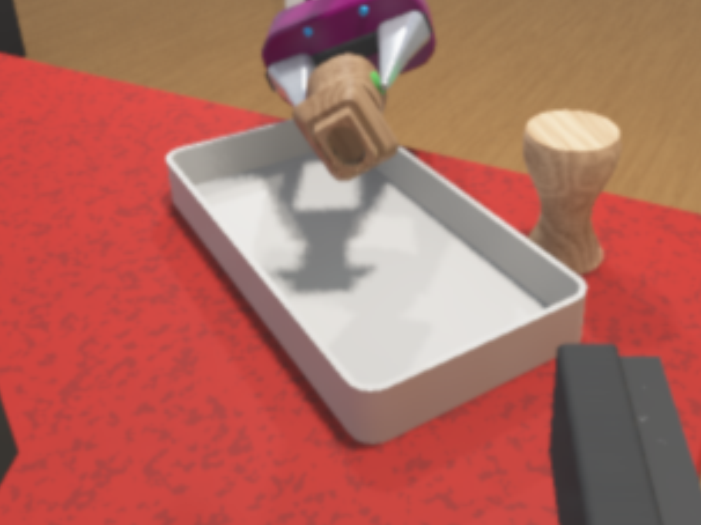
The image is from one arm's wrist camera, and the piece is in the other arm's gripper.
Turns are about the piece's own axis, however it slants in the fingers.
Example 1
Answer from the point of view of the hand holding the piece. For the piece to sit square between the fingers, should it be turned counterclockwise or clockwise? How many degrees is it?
9° counterclockwise
